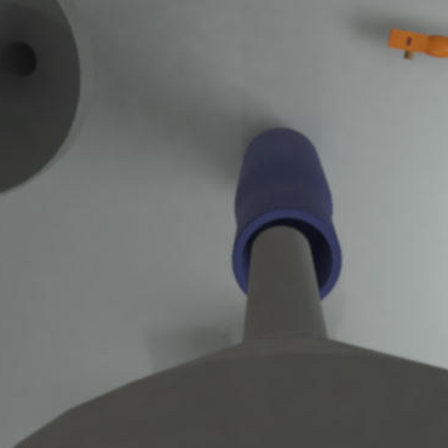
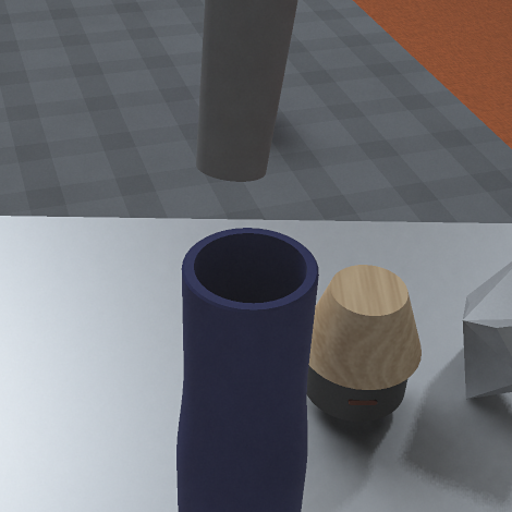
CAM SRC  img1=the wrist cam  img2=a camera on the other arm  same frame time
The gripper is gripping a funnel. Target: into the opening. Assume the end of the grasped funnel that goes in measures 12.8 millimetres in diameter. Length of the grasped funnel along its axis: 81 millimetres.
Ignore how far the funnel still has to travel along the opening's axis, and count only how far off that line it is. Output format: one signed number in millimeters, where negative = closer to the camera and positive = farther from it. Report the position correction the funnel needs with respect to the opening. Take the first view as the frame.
10

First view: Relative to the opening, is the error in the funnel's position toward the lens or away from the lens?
Toward the lens

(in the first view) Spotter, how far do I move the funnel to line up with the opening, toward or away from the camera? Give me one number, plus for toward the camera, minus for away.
-10 mm

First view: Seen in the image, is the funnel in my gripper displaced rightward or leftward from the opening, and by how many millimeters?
Leftward, 1 mm

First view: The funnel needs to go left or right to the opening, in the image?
Right

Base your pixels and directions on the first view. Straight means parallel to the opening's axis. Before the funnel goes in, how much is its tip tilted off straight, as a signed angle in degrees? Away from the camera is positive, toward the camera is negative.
-11.6°
